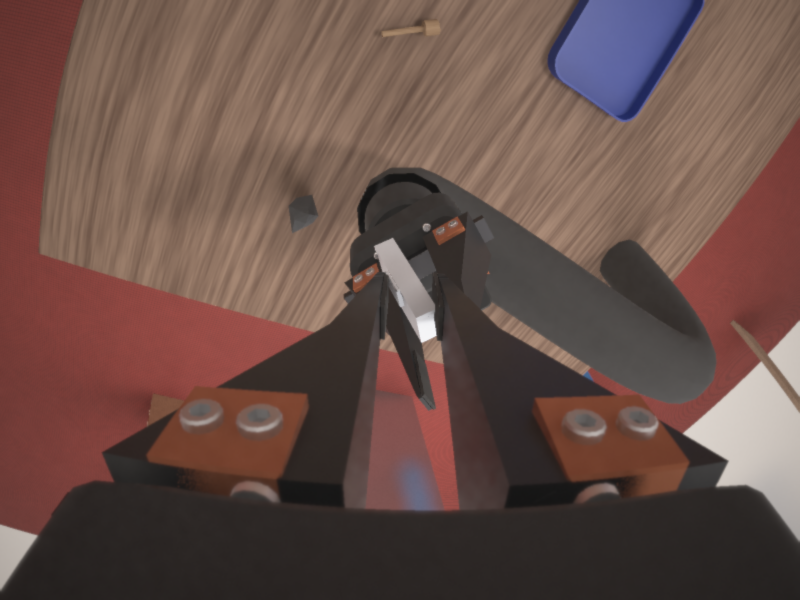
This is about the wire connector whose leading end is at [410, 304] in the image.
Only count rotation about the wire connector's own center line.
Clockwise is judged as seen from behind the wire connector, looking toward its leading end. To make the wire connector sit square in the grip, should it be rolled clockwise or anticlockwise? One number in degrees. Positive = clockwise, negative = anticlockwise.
26
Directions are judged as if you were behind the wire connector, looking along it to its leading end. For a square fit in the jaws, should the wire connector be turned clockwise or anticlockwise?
clockwise
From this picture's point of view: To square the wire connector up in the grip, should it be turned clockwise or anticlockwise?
clockwise
